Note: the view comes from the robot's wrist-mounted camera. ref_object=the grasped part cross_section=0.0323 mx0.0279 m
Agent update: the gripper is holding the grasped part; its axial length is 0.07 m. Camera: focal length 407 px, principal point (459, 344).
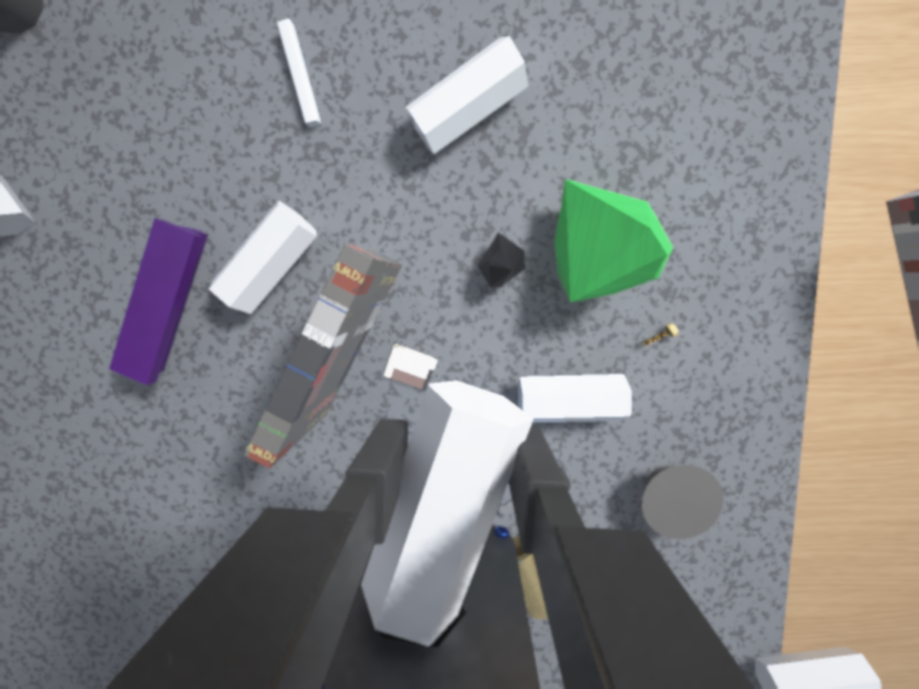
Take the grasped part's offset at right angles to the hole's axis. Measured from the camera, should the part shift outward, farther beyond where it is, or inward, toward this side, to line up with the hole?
Outward
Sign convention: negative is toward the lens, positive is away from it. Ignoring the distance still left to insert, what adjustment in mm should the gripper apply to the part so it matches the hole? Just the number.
3.5
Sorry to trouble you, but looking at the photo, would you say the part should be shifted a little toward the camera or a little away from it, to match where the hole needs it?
away
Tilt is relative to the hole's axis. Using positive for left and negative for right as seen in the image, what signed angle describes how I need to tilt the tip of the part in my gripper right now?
-8°
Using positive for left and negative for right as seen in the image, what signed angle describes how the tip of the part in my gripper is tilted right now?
8°
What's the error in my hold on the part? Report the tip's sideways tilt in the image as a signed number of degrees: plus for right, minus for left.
-8°
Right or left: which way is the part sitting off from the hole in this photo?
left
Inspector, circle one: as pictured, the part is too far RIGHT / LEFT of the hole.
Left
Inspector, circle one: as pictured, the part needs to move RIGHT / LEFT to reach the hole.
Right
